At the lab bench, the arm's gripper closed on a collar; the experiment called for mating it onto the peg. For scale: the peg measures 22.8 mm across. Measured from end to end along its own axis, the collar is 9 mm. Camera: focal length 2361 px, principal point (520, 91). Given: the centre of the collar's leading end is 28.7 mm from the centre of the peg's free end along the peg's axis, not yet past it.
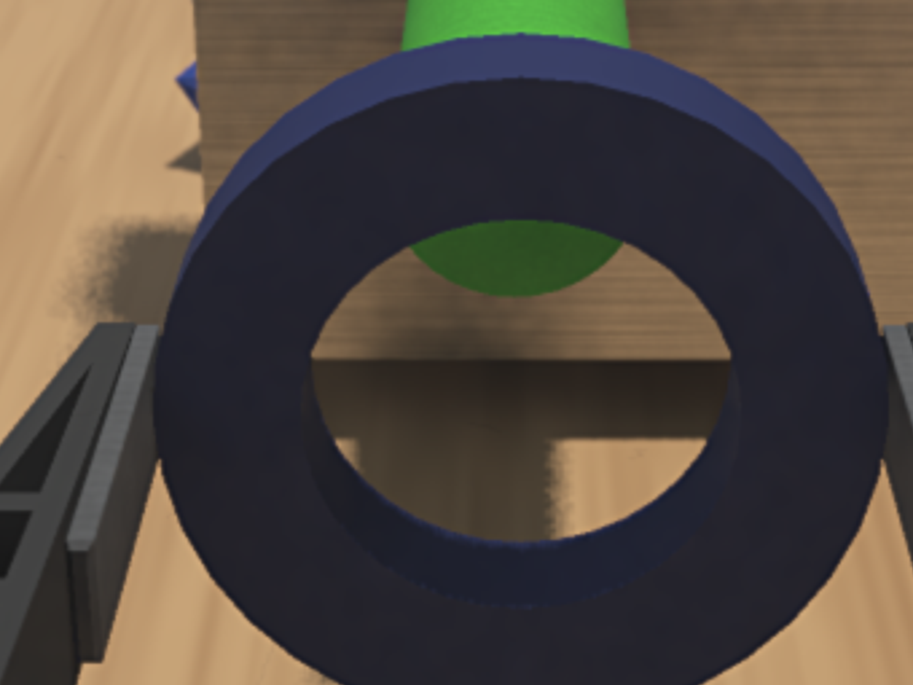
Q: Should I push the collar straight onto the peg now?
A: Yes. It's lined up and straight, so guide it straight on.

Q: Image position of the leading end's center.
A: (520, 360)

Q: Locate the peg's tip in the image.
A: (514, 180)

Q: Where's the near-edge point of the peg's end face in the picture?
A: (515, 58)

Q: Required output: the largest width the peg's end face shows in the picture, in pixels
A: 260 px

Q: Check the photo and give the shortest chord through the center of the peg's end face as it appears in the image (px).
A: 237 px

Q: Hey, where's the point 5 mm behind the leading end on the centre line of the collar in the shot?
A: (520, 392)

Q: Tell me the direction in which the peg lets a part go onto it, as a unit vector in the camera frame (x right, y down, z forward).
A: [0.00, -0.36, 0.93]

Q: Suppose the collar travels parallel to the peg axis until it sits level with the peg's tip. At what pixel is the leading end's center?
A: (520, 206)
